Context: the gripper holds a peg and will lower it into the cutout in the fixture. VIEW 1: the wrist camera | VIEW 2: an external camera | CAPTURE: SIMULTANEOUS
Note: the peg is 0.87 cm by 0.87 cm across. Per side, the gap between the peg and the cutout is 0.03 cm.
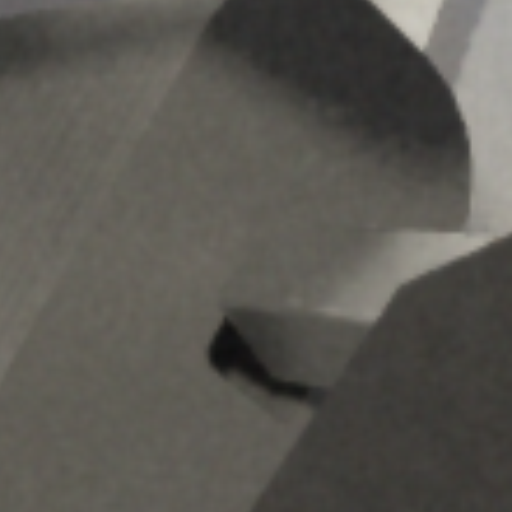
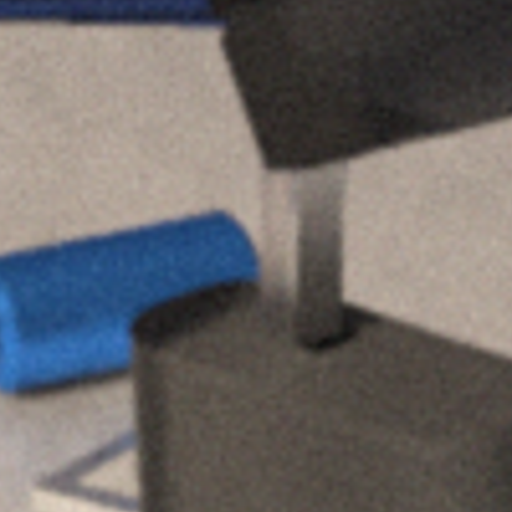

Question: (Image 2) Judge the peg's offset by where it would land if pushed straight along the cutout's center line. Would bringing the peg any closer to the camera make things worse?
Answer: No

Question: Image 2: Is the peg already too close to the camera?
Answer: No

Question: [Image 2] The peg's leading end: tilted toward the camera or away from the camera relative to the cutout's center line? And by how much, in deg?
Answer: Away, 6 degrees

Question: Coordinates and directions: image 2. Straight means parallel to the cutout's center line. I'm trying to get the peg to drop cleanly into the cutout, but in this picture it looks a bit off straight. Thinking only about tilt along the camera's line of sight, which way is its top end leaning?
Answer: Toward the camera

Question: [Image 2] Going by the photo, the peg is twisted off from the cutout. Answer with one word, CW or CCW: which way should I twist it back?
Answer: CCW

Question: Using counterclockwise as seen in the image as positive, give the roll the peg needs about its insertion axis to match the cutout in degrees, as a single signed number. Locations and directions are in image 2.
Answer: 13

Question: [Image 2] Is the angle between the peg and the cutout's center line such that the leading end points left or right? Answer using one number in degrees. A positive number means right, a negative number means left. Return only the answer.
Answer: -3

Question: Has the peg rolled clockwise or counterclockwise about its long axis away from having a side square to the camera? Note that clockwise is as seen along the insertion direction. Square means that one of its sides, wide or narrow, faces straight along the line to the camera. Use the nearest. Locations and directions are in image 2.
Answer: Counterclockwise
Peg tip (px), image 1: (285, 299)
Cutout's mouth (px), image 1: (274, 340)
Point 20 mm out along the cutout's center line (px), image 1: (463, 344)
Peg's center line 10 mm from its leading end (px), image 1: (365, 310)
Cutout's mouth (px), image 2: (320, 335)
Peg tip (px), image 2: (300, 328)
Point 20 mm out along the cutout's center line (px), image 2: (315, 197)
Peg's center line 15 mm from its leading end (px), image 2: (301, 230)
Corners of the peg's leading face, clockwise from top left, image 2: (256, 323), (310, 307), (344, 333), (289, 349)
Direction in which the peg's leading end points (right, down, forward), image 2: [-0.04, 0.92, 0.40]
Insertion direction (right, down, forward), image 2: [0.02, 0.95, 0.30]
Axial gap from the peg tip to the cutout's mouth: 1 mm
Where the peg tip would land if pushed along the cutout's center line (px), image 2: (300, 333)
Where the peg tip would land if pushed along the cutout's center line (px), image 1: (279, 299)

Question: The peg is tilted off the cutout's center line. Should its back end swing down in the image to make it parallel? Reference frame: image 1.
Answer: No

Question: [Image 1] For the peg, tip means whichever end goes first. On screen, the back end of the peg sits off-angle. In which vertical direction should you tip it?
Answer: Up

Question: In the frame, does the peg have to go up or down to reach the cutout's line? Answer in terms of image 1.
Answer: It has to go down in the frame.
